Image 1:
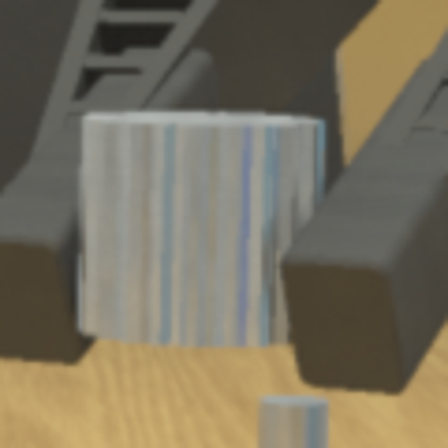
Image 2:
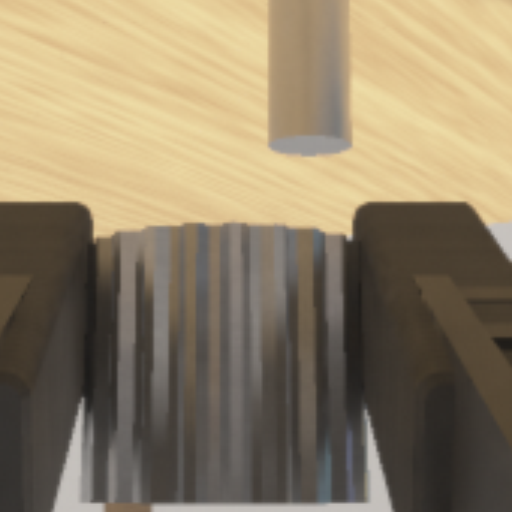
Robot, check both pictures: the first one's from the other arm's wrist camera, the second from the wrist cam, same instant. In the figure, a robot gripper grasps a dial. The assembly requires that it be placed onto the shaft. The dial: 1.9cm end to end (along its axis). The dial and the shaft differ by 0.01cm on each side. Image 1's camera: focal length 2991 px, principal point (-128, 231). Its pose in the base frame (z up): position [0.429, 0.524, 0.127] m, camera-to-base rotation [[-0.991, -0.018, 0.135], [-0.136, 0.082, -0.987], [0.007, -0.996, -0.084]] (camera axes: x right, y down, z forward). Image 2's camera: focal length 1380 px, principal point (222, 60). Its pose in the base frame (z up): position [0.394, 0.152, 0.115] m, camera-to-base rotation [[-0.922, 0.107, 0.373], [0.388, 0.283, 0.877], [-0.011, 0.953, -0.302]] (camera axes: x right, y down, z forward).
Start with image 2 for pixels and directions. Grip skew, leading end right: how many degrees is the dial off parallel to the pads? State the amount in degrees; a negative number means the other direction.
0
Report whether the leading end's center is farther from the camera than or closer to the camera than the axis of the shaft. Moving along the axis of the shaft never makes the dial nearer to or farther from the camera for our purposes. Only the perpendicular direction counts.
Farther
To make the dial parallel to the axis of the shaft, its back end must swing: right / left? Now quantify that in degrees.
1° left
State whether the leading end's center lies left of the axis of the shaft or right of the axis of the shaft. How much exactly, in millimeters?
7 mm left
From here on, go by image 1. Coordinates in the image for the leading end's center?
(198, 332)
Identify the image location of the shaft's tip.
(293, 400)
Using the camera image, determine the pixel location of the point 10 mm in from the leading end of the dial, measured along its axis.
(200, 222)
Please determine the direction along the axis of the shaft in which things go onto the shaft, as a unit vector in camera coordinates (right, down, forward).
[-0.01, 1.00, 0.08]
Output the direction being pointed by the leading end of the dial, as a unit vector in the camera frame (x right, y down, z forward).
[-0.01, 1.00, 0.09]
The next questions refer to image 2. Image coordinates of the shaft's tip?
(309, 146)
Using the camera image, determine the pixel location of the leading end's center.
(224, 247)
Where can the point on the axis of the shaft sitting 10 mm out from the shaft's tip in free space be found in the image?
(310, 277)
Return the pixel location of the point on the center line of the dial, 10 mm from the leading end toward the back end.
(224, 375)
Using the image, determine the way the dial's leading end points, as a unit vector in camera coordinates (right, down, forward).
[0.00, -0.95, 0.30]
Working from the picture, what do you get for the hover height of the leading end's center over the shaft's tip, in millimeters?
7
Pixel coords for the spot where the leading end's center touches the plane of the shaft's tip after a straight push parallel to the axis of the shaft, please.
(225, 167)
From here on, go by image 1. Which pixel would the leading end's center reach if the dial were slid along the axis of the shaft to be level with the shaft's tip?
(196, 403)
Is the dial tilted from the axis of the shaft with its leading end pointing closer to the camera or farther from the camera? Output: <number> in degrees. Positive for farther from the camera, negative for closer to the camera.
0
